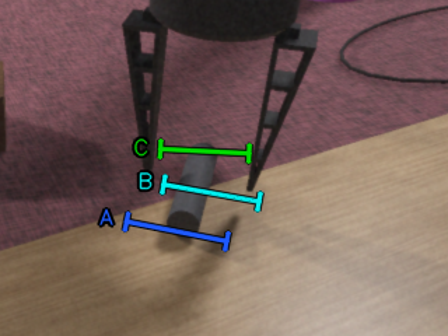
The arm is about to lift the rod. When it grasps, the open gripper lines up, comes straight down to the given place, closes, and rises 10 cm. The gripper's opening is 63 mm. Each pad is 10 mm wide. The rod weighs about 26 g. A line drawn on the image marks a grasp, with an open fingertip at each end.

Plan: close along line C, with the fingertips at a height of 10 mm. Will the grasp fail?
Yes
